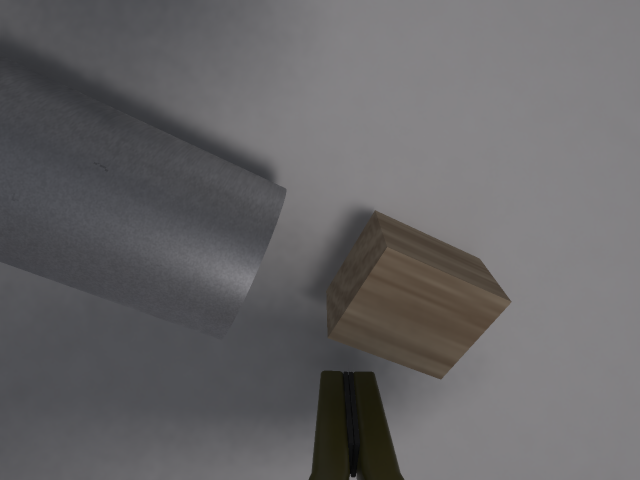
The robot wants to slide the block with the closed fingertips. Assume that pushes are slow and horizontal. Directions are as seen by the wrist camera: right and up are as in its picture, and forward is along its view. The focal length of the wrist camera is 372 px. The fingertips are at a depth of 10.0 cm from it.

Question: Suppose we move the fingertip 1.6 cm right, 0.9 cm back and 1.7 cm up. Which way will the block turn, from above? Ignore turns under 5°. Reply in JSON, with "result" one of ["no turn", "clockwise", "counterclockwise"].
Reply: {"result": "counterclockwise"}

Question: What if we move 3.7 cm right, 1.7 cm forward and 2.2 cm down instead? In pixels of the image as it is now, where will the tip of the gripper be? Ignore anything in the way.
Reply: (461, 435)
